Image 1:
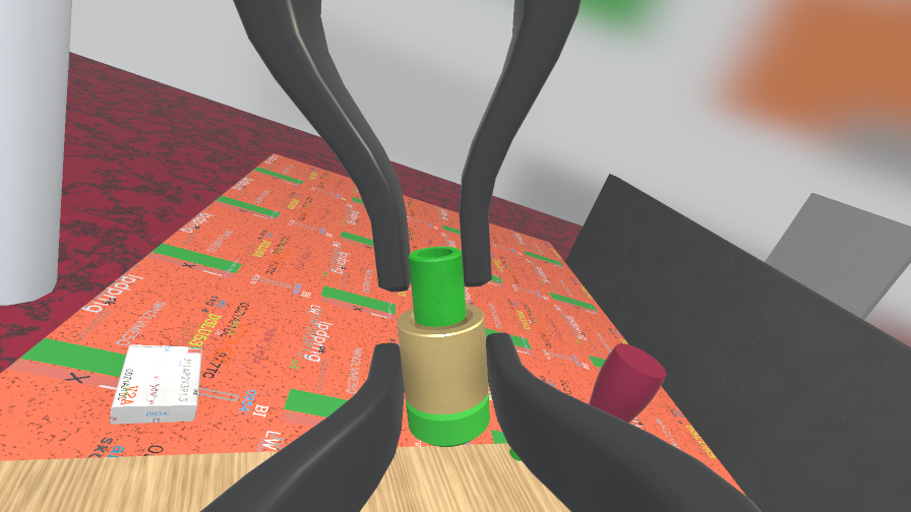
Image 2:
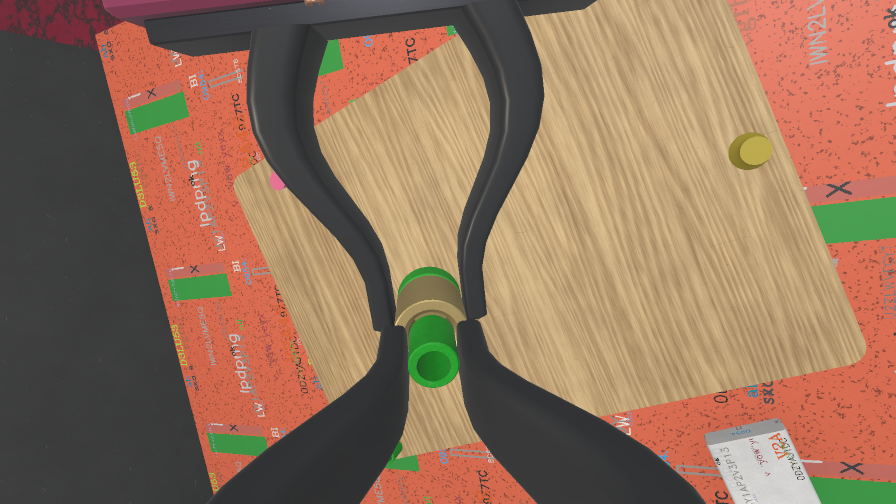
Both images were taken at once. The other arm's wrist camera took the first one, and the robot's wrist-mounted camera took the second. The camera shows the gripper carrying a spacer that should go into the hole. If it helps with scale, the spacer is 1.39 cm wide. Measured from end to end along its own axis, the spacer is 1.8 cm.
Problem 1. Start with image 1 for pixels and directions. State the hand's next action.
It's lined up and straight, so slide it straight in.
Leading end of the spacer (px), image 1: (440, 316)
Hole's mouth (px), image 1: (440, 316)
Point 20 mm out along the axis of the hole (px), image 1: (434, 244)
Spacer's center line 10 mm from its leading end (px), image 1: (437, 280)
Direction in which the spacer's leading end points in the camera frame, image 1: [0.07, 0.96, 0.26]
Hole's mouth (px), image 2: (431, 335)
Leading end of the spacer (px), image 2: (431, 335)
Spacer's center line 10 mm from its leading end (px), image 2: (432, 352)
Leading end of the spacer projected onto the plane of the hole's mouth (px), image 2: (431, 335)
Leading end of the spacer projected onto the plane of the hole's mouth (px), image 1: (440, 316)
